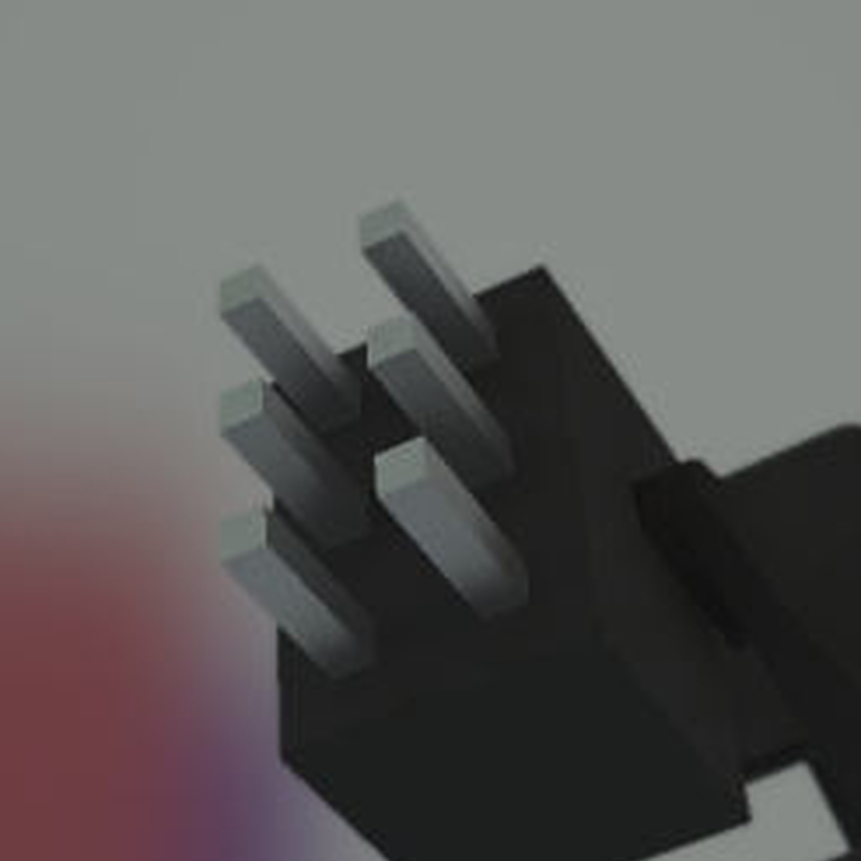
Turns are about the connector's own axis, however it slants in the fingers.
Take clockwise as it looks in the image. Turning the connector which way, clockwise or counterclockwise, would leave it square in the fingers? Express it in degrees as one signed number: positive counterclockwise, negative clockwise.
3.6

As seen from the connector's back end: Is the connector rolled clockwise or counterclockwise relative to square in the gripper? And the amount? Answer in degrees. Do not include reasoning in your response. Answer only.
counterclockwise, 3.6°

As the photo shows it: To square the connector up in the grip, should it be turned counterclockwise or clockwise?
counterclockwise
